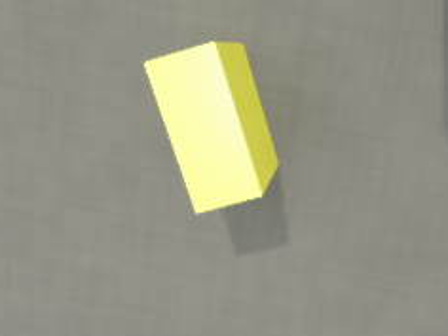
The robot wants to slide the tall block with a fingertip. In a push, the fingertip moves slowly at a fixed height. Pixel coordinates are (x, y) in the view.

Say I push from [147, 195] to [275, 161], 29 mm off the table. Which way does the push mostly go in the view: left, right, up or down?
right

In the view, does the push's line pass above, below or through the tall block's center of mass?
Below it

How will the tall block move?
It slides, and turns counterclockwise by about 60° (seen from above).
